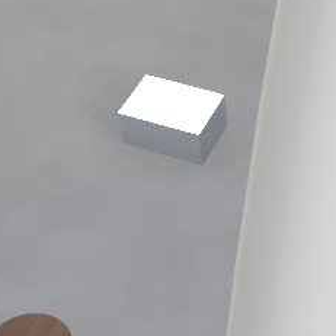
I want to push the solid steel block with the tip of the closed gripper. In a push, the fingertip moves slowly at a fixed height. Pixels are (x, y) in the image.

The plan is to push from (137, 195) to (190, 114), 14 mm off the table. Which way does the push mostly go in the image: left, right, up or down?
up

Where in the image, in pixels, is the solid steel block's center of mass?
(173, 119)

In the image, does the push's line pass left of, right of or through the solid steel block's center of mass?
Right of it

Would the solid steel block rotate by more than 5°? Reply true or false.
true
